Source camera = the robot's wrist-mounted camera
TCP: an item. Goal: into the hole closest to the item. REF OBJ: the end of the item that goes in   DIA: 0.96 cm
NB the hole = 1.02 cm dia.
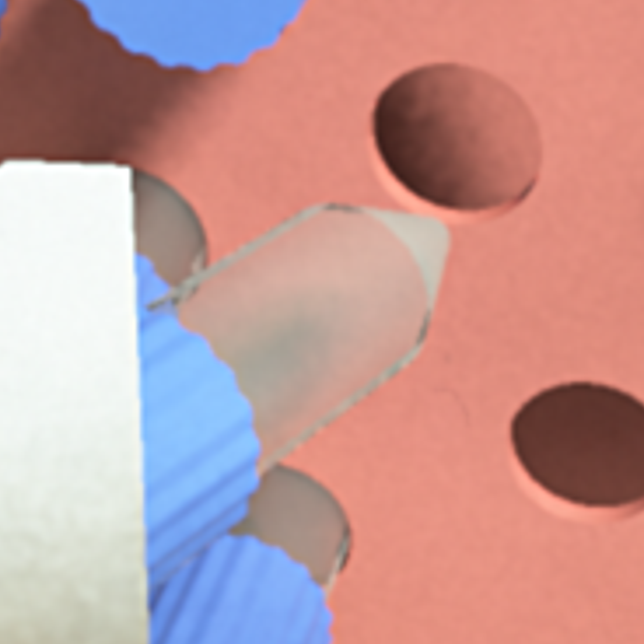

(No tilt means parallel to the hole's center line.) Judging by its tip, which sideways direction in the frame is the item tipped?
Right

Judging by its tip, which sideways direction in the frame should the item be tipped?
Left

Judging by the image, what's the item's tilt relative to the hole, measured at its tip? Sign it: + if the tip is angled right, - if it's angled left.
19°

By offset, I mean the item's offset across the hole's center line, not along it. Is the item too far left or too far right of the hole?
right

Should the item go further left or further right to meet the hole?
left
